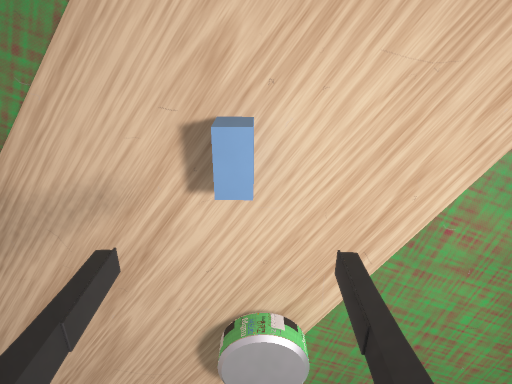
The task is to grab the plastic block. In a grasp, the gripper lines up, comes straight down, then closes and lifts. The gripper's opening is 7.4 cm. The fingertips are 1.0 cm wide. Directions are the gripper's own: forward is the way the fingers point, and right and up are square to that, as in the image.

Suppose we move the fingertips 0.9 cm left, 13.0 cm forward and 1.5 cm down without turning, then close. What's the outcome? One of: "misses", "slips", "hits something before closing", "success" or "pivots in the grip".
success

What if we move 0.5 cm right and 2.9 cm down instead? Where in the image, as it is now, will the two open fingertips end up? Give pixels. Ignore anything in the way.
(143, 323) and (340, 325)

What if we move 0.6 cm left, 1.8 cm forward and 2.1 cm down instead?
(130, 275) and (307, 277)

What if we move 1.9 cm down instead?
(127, 301) and (330, 303)

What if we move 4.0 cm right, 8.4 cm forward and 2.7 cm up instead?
(245, 126) and (382, 128)

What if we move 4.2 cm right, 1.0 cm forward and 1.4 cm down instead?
(243, 276) and (435, 278)

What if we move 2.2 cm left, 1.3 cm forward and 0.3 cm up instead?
(71, 231) and (270, 232)

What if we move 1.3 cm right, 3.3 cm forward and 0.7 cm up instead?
(175, 199) and (350, 200)

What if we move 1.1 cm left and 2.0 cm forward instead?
(110, 229) and (297, 231)
